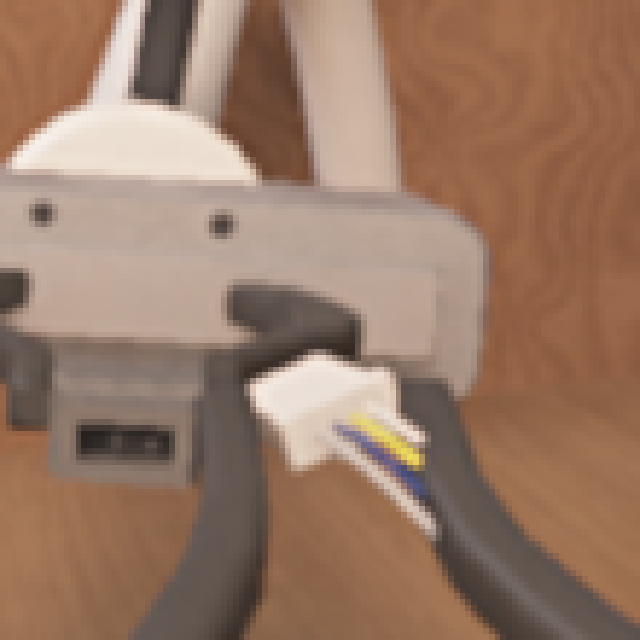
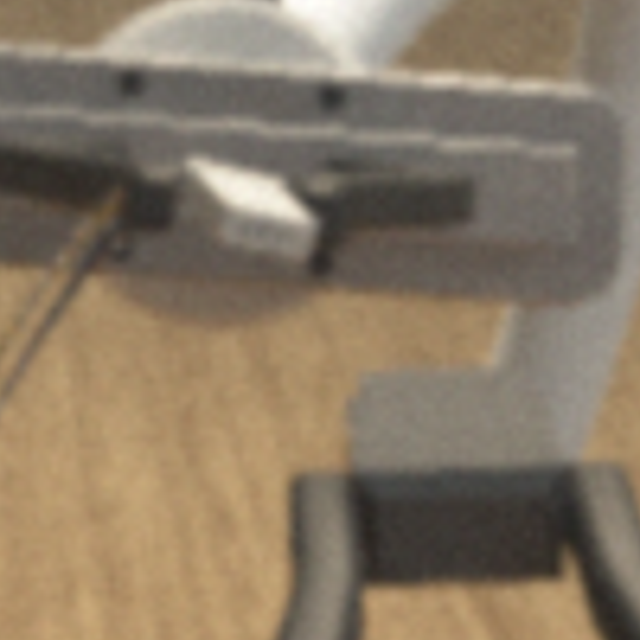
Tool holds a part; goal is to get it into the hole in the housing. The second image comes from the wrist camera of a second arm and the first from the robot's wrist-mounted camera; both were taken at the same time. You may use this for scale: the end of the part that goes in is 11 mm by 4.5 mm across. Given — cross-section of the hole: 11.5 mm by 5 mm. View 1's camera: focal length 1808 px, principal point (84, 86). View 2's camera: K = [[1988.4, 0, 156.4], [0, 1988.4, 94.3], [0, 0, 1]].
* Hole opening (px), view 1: (124, 445)
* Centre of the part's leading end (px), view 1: (281, 393)
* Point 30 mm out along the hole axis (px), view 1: (123, 509)
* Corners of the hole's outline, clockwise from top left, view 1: (77, 420), (175, 427), (172, 469), (74, 463)
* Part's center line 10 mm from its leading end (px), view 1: (324, 412)
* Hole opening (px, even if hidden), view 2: (437, 408)
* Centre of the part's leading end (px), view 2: (269, 233)
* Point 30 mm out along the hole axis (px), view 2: (411, 283)
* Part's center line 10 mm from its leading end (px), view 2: (236, 202)
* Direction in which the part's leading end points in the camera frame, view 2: [0.32, 0.29, -0.90]
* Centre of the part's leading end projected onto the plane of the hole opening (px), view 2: (272, 315)
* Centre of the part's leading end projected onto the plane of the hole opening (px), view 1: (267, 361)
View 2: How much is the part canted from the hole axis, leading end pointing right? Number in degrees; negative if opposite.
21
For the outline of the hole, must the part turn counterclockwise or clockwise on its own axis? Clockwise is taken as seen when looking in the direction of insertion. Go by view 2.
Clockwise
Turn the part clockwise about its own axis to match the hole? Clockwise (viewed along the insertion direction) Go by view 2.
Yes
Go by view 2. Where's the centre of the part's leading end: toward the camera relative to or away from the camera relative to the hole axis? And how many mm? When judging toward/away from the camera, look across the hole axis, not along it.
Toward, 12.2 mm
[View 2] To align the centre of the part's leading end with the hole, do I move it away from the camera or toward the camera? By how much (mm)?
Away, 12.2 mm
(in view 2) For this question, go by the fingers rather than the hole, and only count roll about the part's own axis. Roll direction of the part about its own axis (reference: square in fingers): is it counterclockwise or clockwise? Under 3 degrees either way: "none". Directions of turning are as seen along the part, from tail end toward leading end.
Counterclockwise
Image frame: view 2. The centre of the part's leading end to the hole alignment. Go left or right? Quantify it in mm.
Right, 14.9 mm
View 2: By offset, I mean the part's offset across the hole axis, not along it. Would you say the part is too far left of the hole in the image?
Yes
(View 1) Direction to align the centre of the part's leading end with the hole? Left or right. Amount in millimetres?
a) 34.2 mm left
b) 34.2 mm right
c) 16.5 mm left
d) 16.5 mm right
c
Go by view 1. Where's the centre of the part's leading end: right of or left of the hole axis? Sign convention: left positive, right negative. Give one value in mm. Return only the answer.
-16.5
